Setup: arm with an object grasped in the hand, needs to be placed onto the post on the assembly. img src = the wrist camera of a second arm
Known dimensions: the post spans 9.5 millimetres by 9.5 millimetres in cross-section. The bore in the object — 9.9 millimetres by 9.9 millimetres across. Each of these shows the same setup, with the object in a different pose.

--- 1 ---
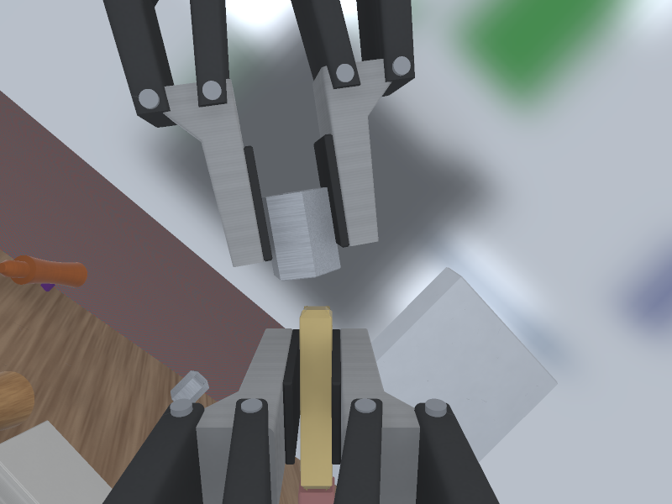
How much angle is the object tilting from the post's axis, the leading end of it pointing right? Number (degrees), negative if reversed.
9
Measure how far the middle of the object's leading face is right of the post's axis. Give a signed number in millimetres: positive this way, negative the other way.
-2.7
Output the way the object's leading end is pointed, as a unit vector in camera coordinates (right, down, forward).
[0.15, 0.98, 0.15]

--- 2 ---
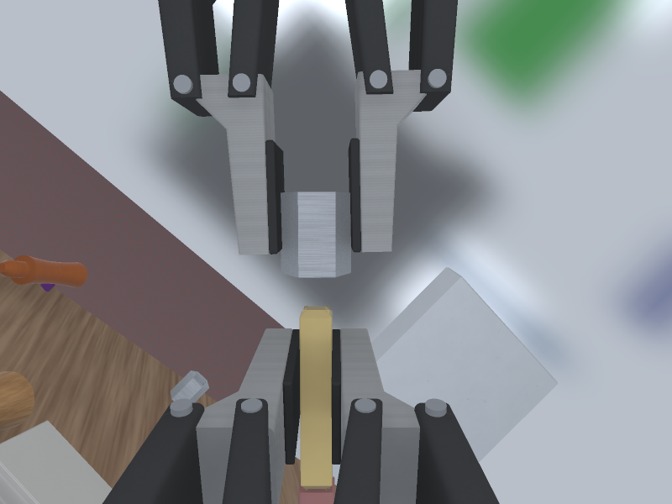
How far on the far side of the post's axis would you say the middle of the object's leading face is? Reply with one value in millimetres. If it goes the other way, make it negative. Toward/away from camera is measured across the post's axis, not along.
0.2
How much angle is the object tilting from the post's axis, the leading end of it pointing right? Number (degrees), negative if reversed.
0
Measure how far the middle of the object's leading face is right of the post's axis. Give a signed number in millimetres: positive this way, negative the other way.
0.0
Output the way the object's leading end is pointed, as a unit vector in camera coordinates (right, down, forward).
[0.00, 1.00, 0.09]

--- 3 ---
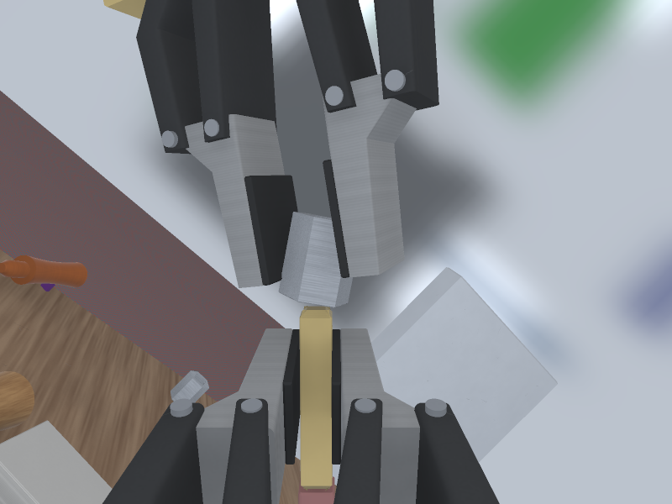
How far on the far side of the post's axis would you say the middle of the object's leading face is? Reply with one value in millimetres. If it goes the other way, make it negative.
-2.1
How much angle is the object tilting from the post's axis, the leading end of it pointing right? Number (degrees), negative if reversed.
-11
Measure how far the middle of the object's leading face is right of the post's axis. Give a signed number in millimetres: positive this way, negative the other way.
-0.9
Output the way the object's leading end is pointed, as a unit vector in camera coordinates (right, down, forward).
[-0.19, 0.98, 0.10]

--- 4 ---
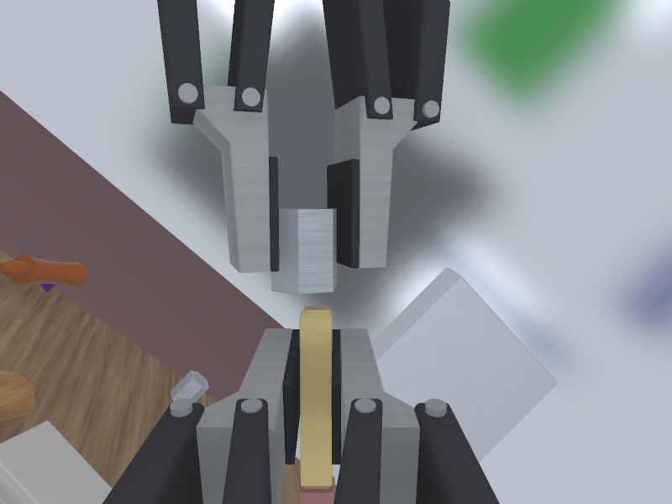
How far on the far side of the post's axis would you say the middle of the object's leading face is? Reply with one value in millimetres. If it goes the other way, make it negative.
1.5
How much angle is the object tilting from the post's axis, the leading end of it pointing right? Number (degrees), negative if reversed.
0
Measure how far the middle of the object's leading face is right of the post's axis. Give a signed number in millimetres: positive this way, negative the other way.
-3.3
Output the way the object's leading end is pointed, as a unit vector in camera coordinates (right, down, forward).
[0.00, 1.00, 0.09]

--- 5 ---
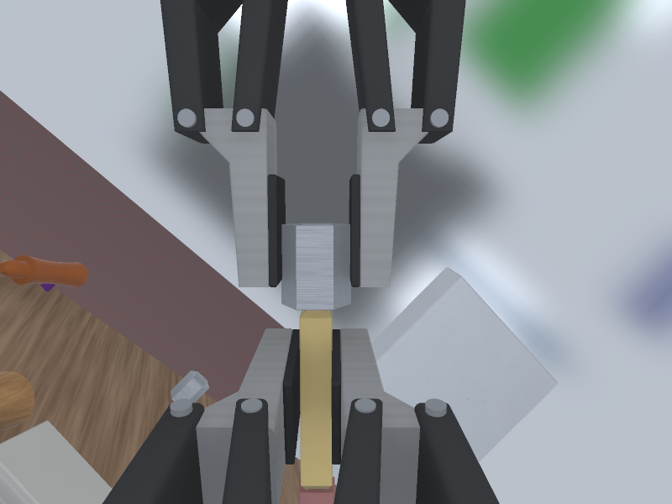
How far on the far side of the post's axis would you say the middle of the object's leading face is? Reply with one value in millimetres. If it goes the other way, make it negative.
0.0
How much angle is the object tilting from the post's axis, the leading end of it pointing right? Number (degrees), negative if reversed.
0
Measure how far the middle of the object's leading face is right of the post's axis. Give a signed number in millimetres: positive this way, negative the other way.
0.0
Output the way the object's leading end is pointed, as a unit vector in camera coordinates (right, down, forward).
[0.00, 1.00, 0.09]

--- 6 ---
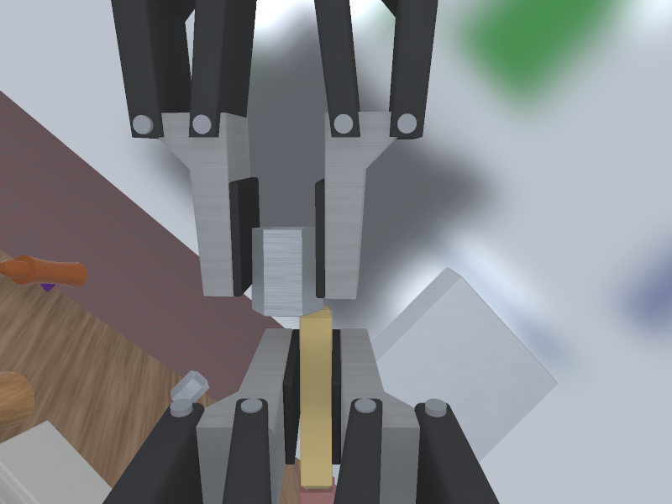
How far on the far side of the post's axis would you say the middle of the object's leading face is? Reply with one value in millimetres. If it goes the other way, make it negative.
-2.8
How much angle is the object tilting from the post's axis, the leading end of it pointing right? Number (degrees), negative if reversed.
0
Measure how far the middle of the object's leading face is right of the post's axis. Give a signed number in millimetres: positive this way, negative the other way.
-8.5
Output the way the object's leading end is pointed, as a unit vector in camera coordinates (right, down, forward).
[0.00, 1.00, 0.09]

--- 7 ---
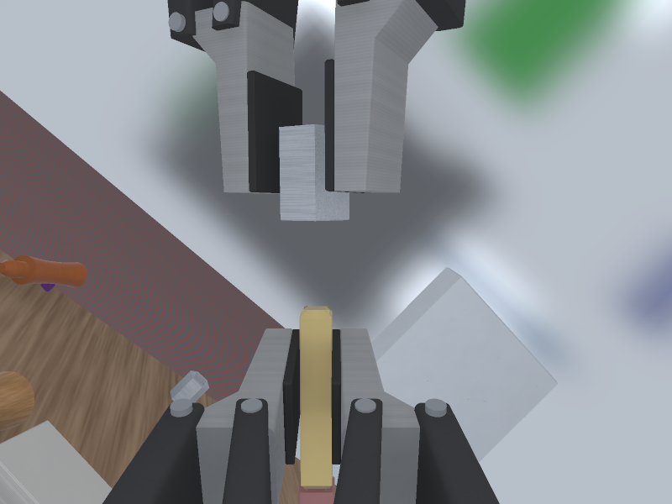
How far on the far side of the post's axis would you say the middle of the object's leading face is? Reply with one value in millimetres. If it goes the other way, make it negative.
-11.0
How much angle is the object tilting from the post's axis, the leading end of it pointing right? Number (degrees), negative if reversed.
0
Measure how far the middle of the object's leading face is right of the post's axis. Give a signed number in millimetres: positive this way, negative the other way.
-0.4
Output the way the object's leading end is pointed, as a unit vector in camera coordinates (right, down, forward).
[0.00, 0.99, 0.10]

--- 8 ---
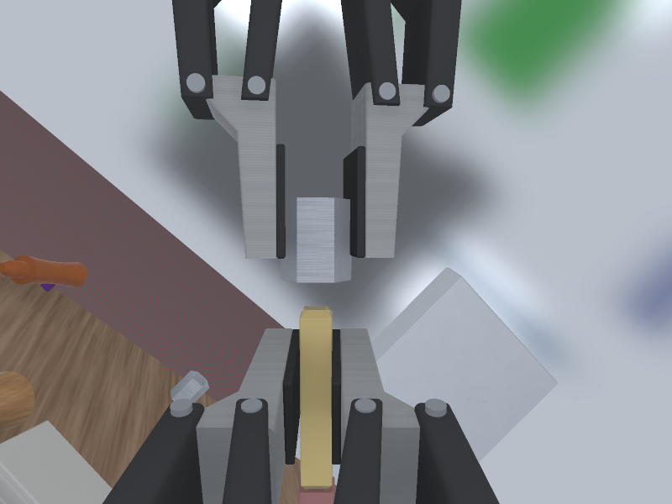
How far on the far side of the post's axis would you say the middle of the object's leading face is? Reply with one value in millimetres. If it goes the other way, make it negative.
0.0
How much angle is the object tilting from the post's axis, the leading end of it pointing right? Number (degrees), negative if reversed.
0
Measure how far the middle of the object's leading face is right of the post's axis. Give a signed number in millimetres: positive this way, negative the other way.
0.0
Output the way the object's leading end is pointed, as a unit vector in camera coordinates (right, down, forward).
[0.00, 1.00, 0.05]
